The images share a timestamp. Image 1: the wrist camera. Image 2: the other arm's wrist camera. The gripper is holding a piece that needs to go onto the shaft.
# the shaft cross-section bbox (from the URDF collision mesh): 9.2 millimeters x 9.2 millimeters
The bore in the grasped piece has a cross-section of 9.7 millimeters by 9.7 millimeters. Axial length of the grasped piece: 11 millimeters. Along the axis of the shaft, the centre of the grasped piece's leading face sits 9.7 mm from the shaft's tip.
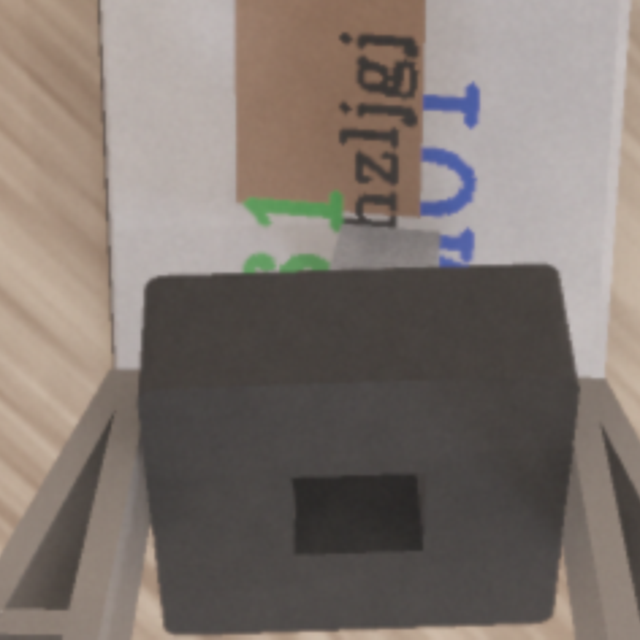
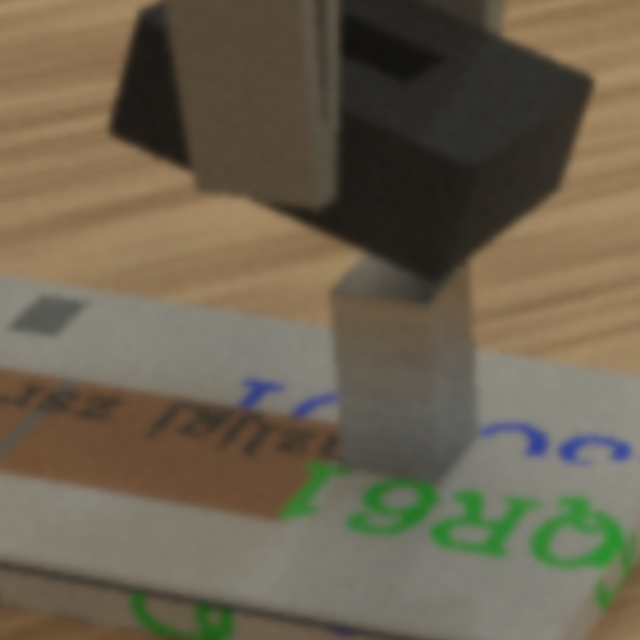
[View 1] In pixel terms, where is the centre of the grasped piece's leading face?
(352, 398)

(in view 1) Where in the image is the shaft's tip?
(366, 378)

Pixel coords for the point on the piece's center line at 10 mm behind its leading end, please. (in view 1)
(358, 508)

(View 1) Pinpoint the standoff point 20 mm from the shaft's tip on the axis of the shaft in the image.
(332, 534)

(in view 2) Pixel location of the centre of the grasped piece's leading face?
(341, 162)

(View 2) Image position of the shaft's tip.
(400, 274)

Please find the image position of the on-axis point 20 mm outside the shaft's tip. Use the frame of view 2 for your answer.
(386, 56)

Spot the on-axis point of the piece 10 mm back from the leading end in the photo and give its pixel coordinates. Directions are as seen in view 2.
(373, 54)

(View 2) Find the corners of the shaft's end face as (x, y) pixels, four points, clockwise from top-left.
(372, 244), (470, 258), (428, 305), (329, 290)

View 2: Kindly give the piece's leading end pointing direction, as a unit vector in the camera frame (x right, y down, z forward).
[-0.32, 0.83, 0.45]

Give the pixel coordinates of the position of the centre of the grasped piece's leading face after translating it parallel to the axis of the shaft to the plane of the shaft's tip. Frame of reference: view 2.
(348, 266)

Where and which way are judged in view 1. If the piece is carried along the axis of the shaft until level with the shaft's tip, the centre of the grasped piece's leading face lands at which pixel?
(368, 329)

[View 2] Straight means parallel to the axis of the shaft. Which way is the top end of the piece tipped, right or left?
It's tipped right.

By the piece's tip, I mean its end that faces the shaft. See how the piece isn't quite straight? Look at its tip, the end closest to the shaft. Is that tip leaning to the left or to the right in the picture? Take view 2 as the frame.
Left

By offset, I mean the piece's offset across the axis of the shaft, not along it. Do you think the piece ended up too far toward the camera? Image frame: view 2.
No

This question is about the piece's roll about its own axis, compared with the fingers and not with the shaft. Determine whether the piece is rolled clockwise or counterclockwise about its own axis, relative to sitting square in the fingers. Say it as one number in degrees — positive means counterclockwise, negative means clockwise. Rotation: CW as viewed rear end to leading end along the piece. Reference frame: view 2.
1

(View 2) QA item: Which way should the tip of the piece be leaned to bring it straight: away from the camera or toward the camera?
The tip should be leaned 2° away from the camera.

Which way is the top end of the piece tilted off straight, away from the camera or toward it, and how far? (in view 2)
Away from the camera, 2 degrees

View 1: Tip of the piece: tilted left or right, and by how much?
Left by 13°

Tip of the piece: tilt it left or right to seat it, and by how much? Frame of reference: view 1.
Right by 13°
